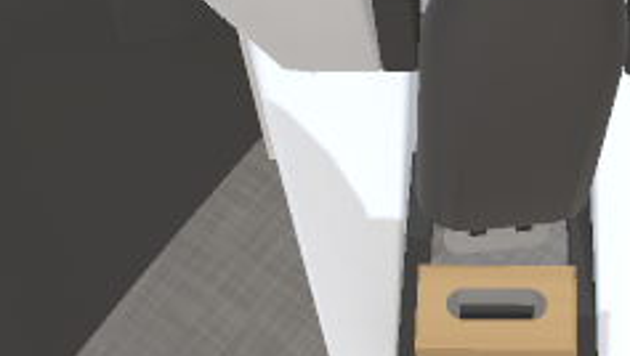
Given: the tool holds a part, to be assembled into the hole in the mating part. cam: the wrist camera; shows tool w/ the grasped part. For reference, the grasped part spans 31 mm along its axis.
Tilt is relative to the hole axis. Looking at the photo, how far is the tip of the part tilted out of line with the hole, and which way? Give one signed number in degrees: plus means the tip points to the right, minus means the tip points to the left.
-5°

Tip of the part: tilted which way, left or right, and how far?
5° to the left

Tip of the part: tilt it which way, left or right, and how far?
5° to the right

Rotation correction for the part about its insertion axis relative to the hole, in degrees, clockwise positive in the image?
+10

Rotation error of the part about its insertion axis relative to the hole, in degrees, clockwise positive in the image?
-10
